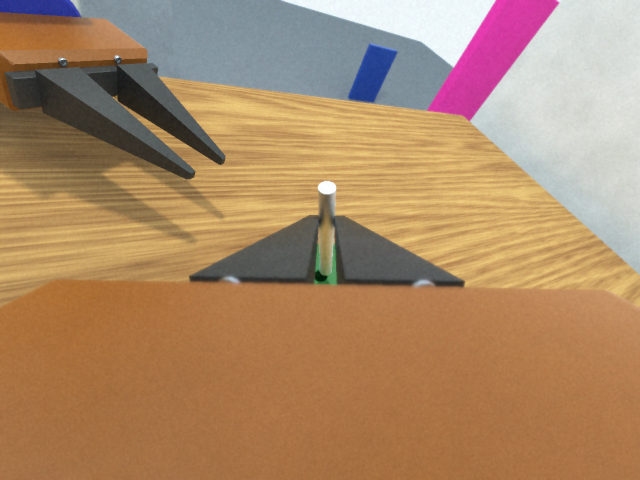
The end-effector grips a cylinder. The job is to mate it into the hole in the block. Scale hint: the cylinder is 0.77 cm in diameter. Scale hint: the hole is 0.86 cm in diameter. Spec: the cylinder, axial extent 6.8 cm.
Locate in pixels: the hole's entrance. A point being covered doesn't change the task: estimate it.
(320, 275)

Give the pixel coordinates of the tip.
(325, 270)

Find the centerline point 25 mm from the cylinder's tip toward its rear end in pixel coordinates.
(326, 246)

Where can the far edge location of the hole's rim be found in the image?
(320, 269)

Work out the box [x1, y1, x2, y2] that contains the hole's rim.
[313, 269, 327, 281]

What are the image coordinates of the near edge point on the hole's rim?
(320, 281)

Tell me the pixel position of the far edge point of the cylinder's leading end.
(325, 264)

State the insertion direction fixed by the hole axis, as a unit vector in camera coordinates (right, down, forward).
[0.00, 0.64, 0.77]

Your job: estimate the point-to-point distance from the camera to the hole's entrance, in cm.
19.1 cm

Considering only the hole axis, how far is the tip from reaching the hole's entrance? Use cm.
0.96 cm

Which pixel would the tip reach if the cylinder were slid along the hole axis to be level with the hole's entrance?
(325, 278)

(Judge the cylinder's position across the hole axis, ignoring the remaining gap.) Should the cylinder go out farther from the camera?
Yes

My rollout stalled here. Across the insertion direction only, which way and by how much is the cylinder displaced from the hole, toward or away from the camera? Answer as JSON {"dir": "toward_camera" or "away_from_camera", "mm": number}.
{"dir": "toward_camera", "mm": 2.4}

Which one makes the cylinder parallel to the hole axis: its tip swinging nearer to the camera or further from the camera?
Nearer

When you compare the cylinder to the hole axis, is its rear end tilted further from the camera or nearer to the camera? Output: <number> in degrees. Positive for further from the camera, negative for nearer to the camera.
-3
